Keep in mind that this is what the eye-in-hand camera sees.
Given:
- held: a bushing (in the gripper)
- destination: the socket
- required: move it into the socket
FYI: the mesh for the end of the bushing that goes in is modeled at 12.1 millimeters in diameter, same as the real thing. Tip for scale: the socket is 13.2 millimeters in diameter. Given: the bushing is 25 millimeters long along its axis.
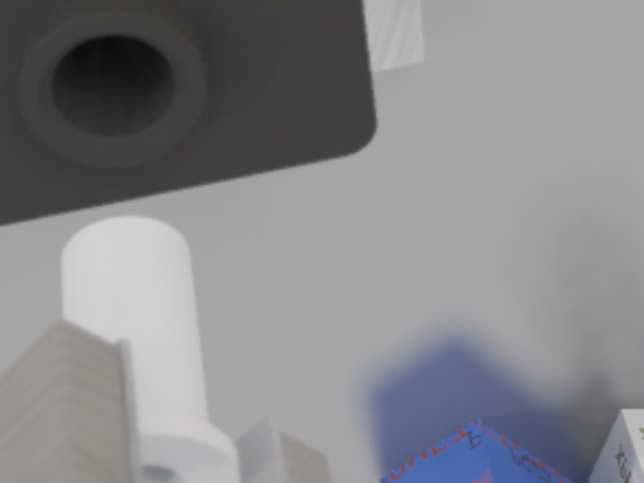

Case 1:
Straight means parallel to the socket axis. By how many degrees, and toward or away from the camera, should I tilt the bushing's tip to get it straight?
6 degrees, away from the camera.

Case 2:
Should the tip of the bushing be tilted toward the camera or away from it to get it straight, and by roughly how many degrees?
Away from the camera, 6°
